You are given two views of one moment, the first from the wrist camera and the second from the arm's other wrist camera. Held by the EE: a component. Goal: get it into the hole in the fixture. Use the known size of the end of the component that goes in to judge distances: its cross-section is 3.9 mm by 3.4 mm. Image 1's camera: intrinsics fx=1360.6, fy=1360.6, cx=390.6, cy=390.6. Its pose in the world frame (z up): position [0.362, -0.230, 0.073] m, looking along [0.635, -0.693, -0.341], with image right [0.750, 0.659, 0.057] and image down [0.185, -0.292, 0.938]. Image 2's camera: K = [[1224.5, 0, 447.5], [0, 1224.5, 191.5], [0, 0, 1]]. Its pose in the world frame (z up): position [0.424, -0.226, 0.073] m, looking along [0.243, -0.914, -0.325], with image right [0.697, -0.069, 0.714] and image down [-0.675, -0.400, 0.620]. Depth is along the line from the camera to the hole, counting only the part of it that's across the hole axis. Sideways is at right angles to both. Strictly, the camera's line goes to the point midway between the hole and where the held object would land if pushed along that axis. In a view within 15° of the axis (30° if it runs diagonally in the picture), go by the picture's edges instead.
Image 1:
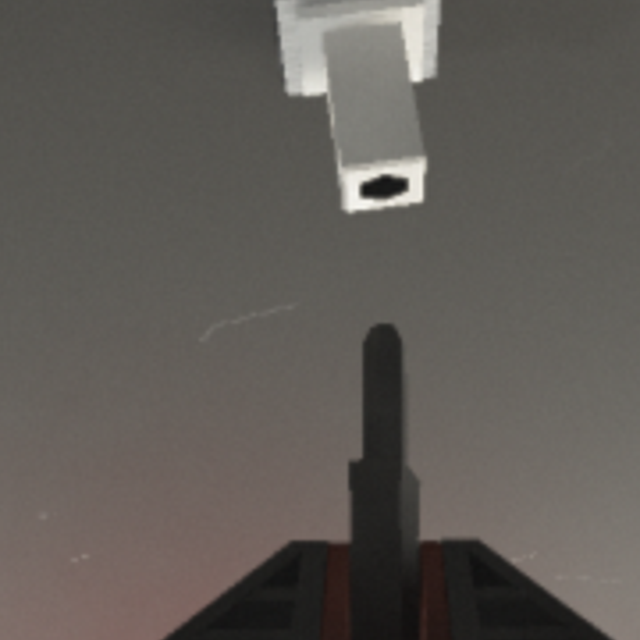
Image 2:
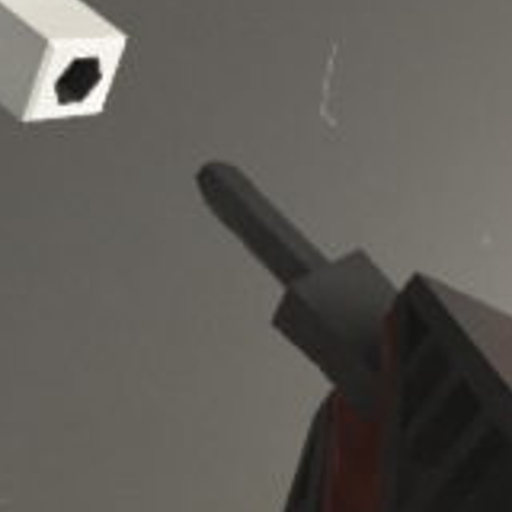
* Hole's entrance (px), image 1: [383, 187]
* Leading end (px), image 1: [384, 328]
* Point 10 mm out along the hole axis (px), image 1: [400, 292]
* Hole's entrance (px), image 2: [78, 80]
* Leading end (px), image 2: [206, 171]
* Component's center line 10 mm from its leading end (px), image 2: [290, 258]
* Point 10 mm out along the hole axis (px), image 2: [164, 150]
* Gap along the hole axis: 11.4 mm
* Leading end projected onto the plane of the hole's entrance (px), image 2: [110, 94]
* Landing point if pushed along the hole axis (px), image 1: [366, 211]
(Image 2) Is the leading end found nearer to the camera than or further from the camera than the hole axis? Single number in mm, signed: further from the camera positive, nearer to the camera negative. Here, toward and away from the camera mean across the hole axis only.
+4.2
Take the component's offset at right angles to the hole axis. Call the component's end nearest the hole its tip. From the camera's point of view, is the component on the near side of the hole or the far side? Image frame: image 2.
The far side.
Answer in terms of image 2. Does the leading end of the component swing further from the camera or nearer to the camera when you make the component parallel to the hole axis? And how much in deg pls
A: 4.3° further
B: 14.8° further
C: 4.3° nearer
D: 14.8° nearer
A
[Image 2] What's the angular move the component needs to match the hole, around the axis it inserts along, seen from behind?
12.9 degrees clockwise
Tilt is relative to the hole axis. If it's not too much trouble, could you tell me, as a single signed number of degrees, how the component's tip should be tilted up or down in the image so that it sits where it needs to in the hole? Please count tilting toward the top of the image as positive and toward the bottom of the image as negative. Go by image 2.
-6.6°
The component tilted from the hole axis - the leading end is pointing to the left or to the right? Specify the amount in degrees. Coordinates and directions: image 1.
7.8° right
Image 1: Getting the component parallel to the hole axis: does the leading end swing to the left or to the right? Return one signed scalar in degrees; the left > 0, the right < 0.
+7.8
